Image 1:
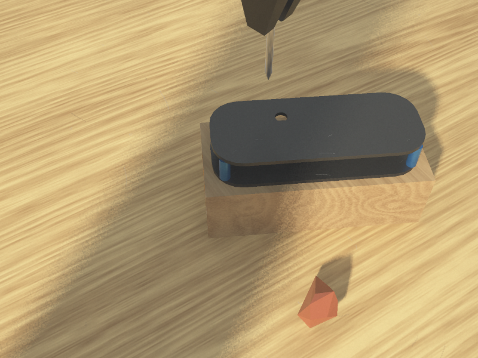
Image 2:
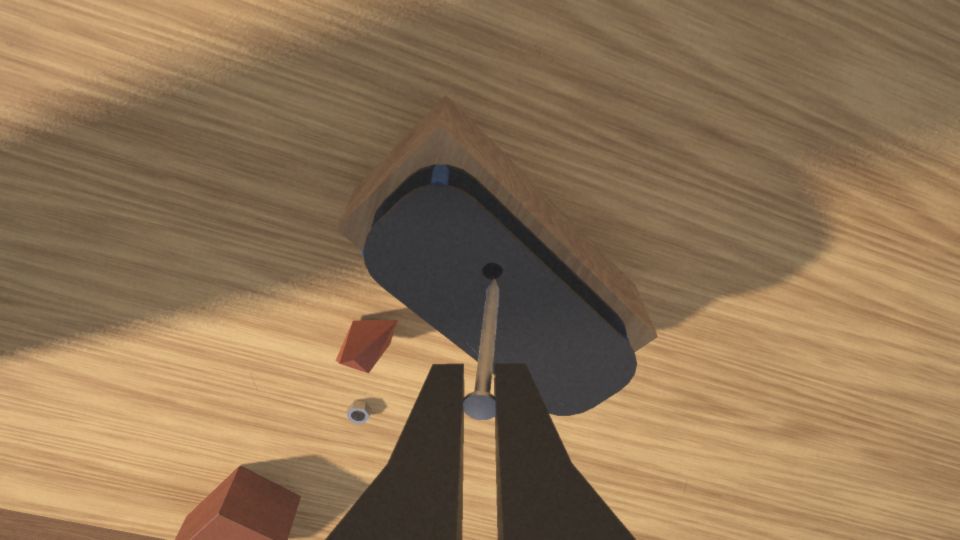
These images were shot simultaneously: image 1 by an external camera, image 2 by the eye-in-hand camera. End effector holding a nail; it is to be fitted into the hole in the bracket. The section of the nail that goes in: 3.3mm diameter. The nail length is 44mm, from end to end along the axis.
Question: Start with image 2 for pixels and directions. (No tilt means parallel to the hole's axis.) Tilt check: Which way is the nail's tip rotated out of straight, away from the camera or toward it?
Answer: The tip is rotated 3° toward the camera.

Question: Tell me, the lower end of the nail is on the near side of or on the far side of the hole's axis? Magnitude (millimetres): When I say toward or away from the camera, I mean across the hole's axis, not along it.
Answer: near side, 8.8 mm

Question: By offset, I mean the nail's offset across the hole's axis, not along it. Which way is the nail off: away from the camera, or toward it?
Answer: toward

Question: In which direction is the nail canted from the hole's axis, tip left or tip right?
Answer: right

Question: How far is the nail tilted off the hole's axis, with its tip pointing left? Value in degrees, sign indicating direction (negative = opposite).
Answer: -5

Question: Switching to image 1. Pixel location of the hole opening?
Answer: (281, 116)

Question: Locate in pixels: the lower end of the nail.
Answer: (268, 79)

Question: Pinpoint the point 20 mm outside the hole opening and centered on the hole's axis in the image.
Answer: (284, 84)

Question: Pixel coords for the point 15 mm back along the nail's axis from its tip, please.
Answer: (269, 55)

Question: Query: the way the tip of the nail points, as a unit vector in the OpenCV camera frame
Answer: [0.01, 0.56, 0.83]

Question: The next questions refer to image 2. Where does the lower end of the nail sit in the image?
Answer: (494, 279)

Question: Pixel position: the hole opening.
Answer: (492, 271)

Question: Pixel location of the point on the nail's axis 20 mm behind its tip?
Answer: (489, 329)

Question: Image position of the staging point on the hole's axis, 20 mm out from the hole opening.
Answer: (493, 311)

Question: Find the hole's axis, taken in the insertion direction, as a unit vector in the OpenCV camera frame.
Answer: [0.00, -0.53, 0.85]

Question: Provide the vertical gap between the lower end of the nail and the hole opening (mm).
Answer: 18.0 mm

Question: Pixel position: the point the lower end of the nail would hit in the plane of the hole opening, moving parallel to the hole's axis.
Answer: (492, 245)

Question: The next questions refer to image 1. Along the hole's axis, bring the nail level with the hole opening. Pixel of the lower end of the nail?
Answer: (266, 108)

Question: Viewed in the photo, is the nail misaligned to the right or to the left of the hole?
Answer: Left

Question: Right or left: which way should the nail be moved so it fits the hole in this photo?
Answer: right
